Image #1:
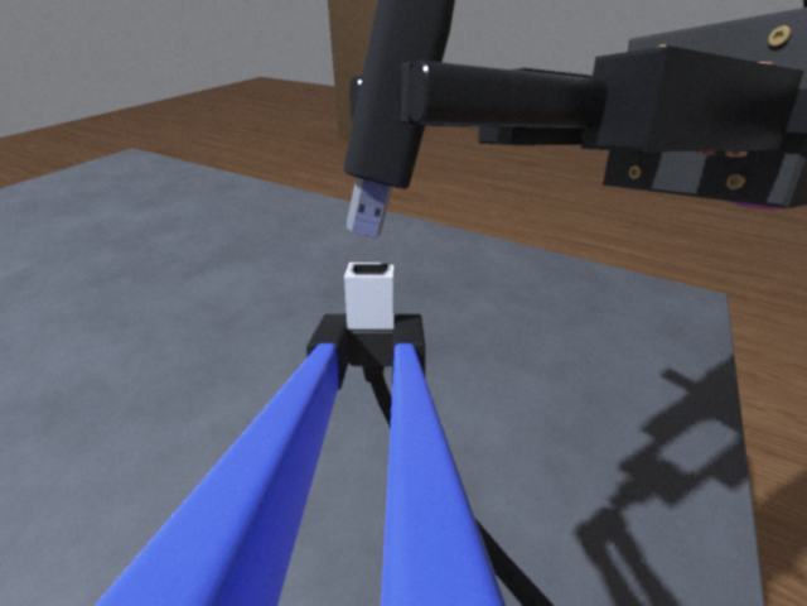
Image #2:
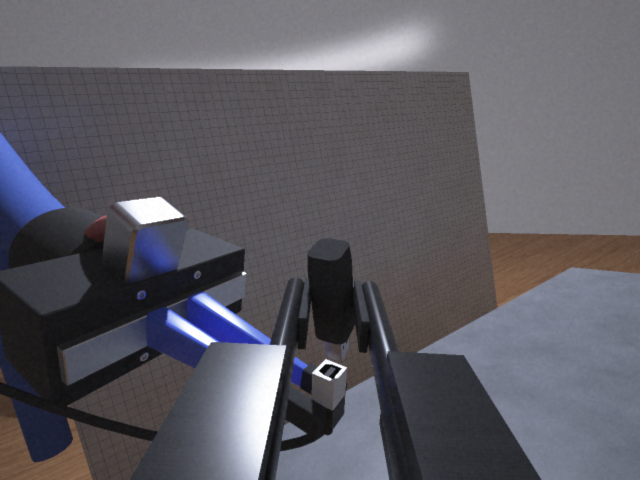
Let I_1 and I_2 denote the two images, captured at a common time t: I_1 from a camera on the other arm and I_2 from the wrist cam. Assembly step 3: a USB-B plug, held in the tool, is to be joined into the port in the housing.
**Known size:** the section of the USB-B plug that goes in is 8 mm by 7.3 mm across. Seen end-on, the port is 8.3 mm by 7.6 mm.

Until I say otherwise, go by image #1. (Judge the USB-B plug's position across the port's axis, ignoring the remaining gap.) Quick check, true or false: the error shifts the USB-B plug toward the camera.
False

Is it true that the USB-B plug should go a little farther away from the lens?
No

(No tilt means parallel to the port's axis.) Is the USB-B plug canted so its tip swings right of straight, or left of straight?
Left

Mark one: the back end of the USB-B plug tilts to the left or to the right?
right

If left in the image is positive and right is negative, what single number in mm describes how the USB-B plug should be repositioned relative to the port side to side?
-1.2 mm
